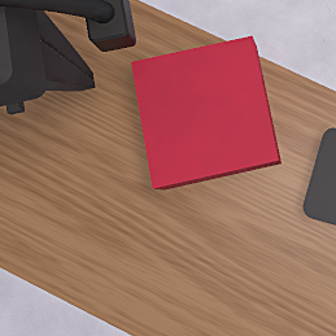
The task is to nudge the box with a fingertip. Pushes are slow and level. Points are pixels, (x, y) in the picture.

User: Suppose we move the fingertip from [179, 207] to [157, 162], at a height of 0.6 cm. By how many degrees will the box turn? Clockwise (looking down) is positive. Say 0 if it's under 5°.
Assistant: 22
